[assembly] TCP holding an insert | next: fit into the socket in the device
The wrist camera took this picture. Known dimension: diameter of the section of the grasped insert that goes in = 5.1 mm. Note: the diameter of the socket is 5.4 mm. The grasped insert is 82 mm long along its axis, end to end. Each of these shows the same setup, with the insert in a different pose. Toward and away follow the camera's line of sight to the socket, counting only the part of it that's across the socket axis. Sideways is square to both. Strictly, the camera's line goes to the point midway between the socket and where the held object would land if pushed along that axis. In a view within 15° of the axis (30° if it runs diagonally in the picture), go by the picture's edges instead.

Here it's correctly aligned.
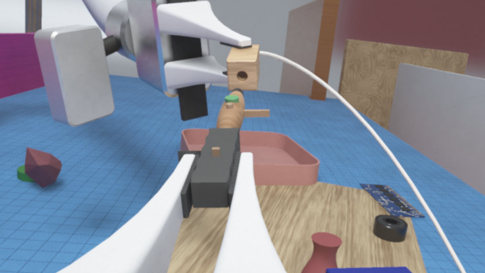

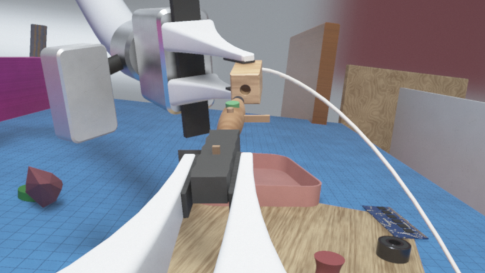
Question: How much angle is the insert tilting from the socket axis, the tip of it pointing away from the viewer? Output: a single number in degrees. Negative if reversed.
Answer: 0.0

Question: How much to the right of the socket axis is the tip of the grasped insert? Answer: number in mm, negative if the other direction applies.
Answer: -1.5

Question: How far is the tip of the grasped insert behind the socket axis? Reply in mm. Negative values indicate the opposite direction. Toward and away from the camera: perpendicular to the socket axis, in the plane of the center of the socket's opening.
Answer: -1.2

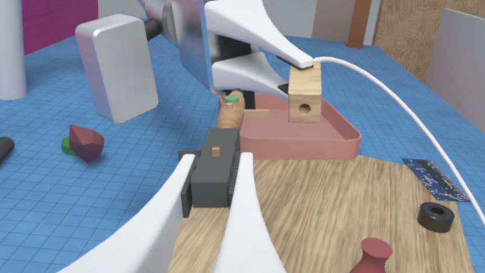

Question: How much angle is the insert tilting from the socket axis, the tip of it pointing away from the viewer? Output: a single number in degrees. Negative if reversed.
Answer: +9.6

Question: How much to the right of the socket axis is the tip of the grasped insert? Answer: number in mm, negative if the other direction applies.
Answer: -30.0

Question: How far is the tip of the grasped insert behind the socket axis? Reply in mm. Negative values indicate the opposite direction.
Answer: -3.9

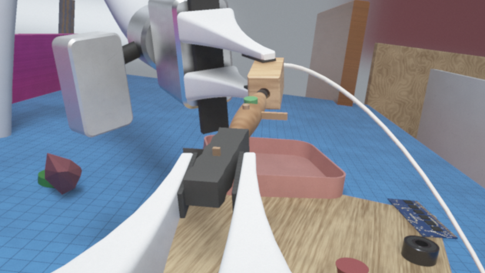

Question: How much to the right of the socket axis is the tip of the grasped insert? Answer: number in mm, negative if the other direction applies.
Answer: -0.6

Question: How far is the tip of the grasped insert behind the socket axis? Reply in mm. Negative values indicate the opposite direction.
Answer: -1.7

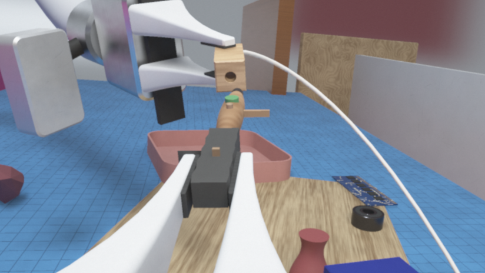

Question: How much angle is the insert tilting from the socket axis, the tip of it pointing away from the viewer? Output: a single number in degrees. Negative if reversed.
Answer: +0.8

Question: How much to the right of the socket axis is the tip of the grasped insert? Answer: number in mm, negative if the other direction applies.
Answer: +2.7

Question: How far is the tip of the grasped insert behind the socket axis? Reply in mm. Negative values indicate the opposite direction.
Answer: +1.1

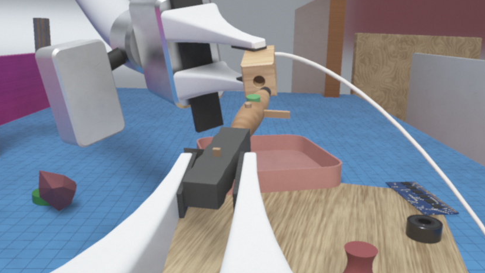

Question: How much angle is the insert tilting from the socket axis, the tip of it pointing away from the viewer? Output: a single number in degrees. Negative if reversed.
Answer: -2.1

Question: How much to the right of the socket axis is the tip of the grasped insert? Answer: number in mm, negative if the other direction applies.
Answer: +3.3

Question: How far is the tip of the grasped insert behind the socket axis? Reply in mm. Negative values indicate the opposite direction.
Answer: +2.0

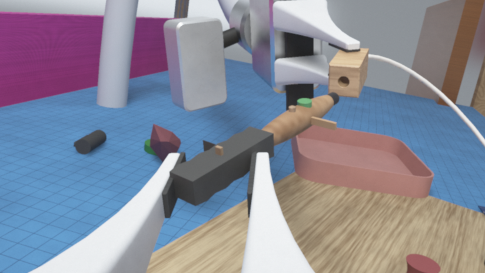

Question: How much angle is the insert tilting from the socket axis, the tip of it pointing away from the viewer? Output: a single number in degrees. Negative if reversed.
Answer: -8.8

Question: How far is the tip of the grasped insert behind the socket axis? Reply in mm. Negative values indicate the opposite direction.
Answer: -2.5
